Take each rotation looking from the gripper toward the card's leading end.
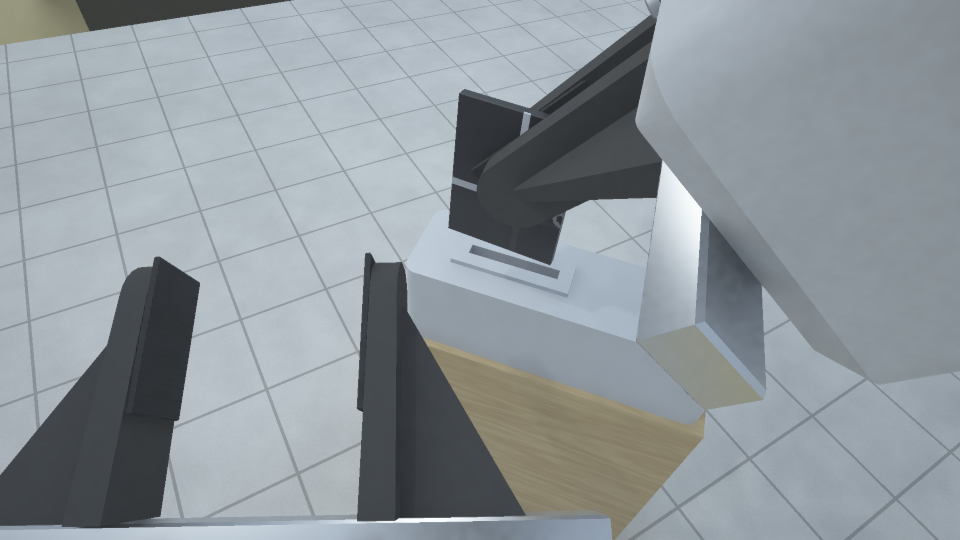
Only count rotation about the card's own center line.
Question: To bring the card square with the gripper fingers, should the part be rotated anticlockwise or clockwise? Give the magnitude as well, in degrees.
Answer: 7.1° anticlockwise
